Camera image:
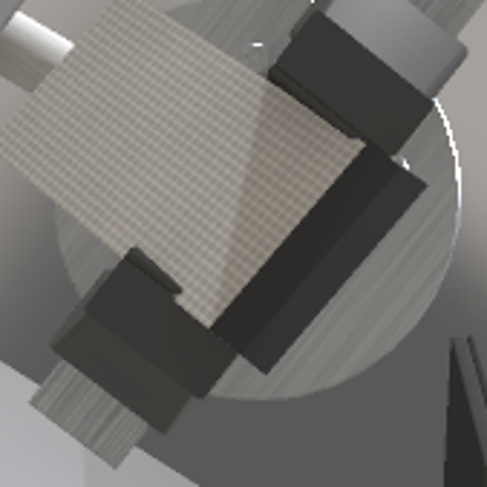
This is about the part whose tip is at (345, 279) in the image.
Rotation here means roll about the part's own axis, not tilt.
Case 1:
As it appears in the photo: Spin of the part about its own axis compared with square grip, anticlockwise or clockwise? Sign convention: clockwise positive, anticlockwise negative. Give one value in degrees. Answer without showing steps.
7

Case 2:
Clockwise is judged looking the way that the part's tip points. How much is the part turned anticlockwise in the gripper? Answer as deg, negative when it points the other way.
7
